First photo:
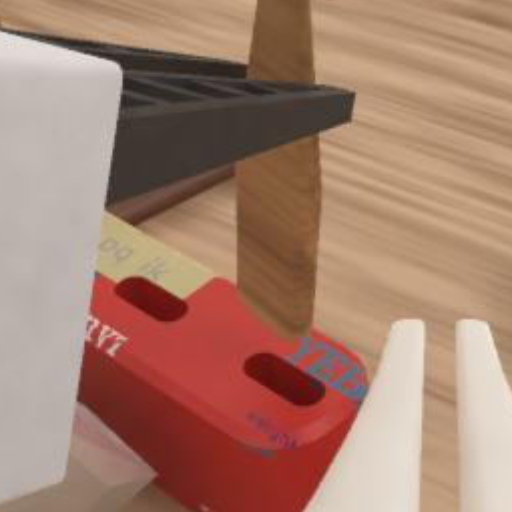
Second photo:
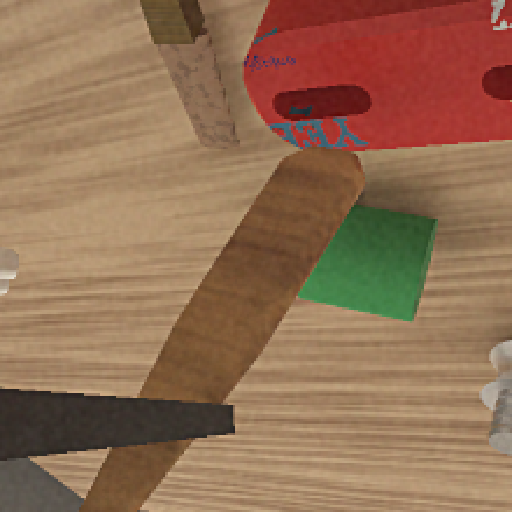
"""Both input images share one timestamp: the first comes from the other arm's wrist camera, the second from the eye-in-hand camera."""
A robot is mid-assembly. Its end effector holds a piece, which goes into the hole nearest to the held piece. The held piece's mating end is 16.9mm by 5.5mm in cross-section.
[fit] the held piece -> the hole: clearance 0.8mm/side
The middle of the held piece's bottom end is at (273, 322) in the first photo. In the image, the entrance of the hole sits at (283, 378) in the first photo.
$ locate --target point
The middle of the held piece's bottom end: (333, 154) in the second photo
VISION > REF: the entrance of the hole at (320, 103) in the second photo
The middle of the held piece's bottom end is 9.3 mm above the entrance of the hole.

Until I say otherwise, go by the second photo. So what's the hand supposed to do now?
Swing the piece's rear end 12° right and 6° closer to the camera, pivoting on its leading end. Move the piece 5.1 mm left. Then guide it straight in.

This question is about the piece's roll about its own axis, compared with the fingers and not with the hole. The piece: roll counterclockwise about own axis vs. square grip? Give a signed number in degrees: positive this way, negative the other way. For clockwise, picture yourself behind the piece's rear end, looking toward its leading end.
-12

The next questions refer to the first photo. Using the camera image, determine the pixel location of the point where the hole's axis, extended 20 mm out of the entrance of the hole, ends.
(269, 296)

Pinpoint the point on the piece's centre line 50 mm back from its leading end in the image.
(280, 119)

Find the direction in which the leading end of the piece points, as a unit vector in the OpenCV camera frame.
[-0.13, 0.66, 0.74]

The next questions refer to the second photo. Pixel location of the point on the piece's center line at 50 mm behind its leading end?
(183, 390)

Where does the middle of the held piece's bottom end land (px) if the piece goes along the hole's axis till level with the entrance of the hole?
(347, 114)

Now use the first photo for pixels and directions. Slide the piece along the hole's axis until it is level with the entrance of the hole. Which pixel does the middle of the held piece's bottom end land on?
(280, 359)
